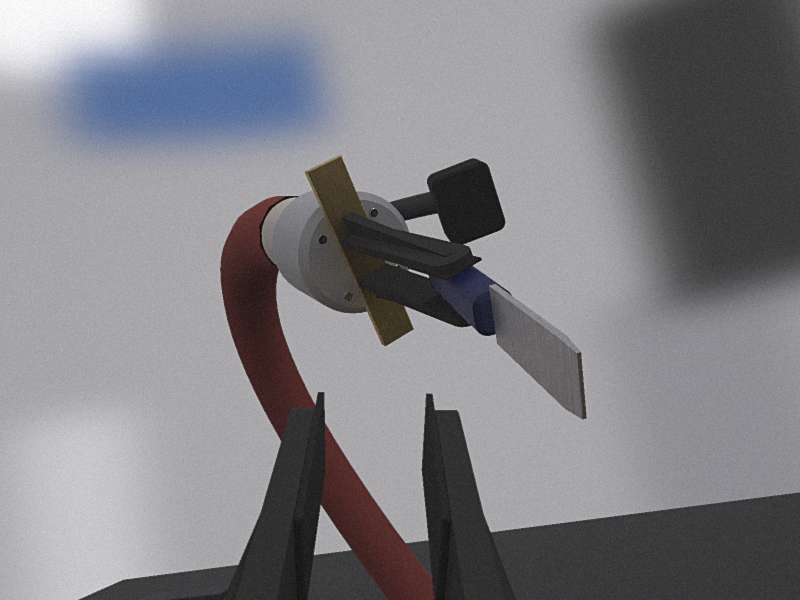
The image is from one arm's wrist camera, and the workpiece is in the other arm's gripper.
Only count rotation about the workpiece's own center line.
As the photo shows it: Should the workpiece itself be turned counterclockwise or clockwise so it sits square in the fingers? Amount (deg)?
Counterclockwise, 11°

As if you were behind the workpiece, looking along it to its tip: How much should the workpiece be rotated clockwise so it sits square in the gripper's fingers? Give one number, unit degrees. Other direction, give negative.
+11

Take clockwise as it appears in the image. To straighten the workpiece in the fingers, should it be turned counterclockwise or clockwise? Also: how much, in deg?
Counterclockwise, 11°
